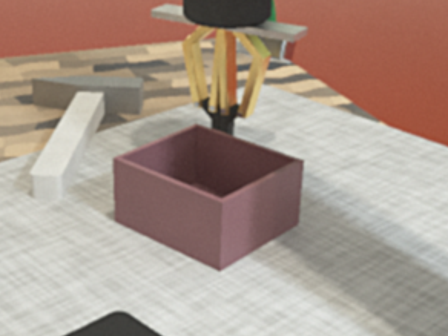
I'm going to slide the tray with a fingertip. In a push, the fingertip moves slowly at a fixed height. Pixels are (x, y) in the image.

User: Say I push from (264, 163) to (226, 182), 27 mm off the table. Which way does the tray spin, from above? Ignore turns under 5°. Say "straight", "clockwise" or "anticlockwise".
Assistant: straight
